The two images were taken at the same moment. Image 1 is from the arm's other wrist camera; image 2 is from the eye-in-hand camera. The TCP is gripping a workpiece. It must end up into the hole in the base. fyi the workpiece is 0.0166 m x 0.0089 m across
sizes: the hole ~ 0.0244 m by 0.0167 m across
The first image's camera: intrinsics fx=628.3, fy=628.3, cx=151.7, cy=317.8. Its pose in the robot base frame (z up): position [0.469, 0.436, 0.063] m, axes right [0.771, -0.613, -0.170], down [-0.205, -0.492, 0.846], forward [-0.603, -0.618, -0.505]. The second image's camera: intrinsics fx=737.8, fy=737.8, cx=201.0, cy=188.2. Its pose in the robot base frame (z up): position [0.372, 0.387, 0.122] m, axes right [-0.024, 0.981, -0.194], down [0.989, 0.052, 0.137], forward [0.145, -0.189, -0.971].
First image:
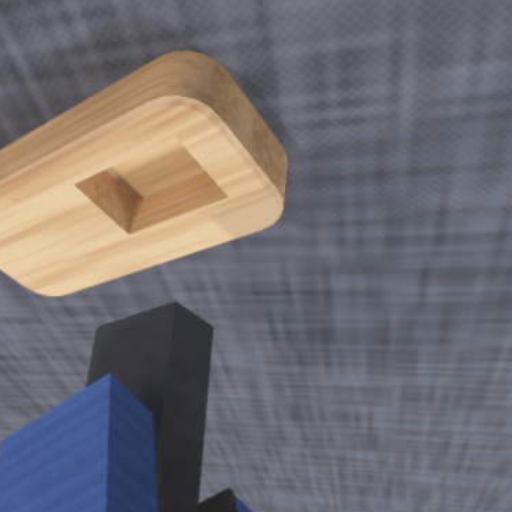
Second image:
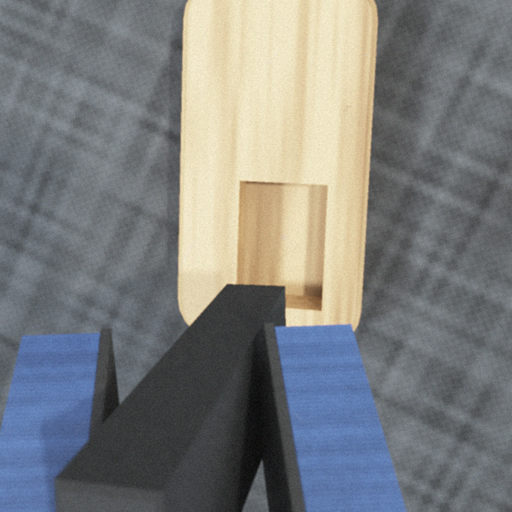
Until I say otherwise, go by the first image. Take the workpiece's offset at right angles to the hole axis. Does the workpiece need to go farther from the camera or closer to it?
Farther from the camera, by 5.1 mm.
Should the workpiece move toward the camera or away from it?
away
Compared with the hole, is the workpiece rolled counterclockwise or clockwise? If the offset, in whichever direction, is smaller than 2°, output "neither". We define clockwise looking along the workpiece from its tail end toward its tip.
Counterclockwise
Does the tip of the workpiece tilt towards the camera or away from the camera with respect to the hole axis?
Towards
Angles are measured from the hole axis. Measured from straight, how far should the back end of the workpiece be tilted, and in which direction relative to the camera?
3°, toward the camera
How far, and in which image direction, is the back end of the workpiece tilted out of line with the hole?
3° to the right
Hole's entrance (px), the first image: [149, 190]
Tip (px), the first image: [153, 324]
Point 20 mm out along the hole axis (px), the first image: [129, 277]
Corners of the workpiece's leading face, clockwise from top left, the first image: [101, 325], [175, 300], [208, 323], [135, 344]
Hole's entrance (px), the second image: [280, 245]
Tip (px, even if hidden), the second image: [257, 336]
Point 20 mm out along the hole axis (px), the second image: [269, 271]
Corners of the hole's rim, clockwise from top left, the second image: [239, 180], [328, 184], [321, 311], [235, 304]
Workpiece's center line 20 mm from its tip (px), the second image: [227, 389]
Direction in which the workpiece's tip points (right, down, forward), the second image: [0.27, -0.14, 0.95]
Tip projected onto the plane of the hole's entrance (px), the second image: [277, 283]
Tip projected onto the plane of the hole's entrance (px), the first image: [182, 178]
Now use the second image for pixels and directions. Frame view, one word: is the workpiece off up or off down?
down
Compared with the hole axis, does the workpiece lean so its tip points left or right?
Right
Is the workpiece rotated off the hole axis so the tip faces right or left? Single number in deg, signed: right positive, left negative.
4
